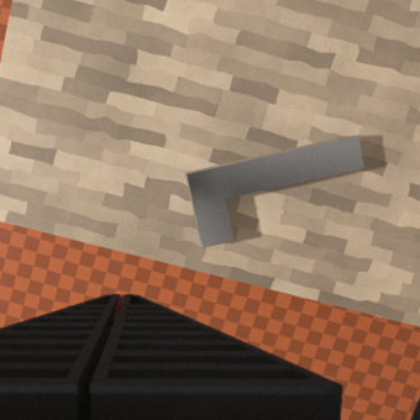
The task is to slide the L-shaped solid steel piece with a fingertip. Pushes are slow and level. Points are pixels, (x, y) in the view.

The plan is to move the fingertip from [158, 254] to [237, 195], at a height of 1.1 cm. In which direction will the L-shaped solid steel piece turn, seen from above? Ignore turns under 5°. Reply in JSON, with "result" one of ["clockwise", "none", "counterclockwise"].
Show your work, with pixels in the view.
In the view, it goes mostly right.
The center of mass is at [258, 181].
The push's line passes through the center of mass.
Pushing right, through the center of mass, slides it with almost no turn.
Answer: {"result": "none"}
